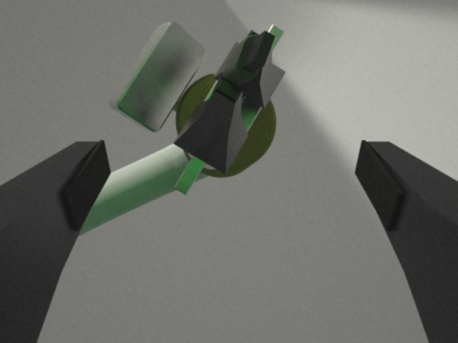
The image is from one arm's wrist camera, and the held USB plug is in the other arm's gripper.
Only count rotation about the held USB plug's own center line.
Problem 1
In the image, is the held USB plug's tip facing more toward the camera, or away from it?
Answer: toward

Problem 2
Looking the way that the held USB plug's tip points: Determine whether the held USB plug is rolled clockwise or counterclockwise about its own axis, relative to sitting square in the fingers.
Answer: clockwise
